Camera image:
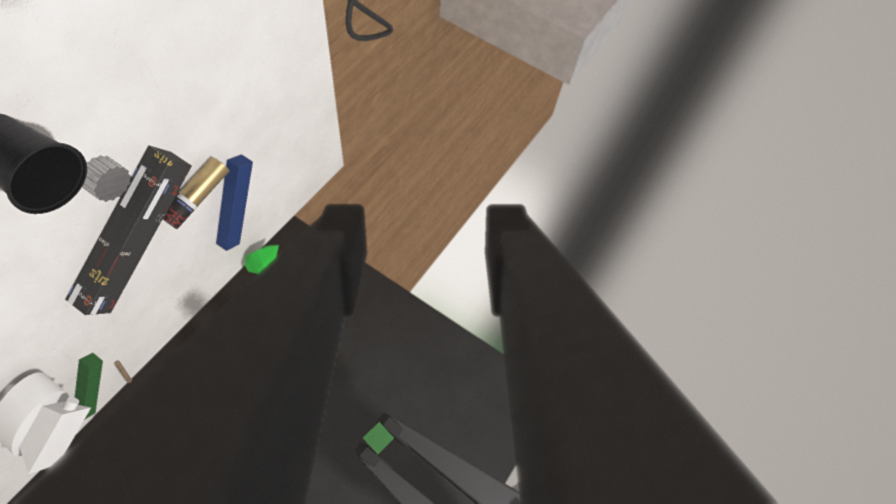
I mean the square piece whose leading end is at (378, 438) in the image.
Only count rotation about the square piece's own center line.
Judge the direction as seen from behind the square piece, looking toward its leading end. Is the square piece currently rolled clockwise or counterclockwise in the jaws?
counterclockwise

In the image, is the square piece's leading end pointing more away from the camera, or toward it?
toward
